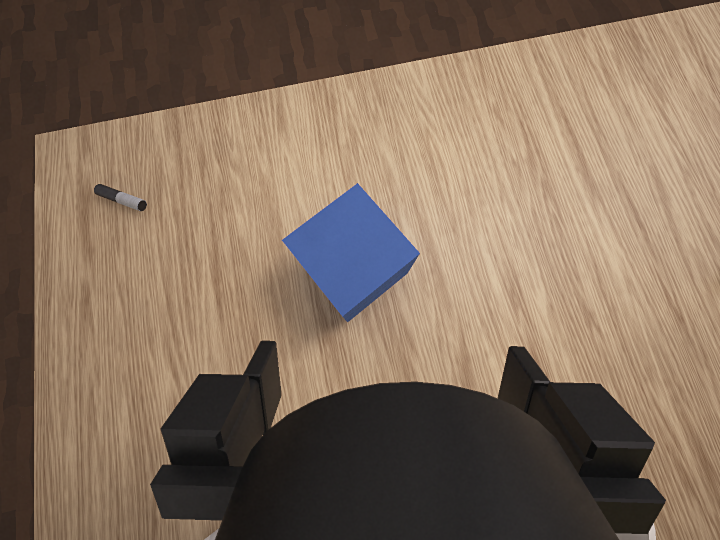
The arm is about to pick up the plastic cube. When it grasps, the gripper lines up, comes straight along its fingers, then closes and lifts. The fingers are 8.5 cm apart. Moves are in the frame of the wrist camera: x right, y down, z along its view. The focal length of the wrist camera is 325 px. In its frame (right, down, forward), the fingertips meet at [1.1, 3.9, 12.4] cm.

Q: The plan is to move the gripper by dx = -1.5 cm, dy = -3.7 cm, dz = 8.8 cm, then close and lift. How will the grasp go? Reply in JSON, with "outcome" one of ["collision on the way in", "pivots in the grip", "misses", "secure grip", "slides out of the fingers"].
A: {"outcome": "slides out of the fingers"}
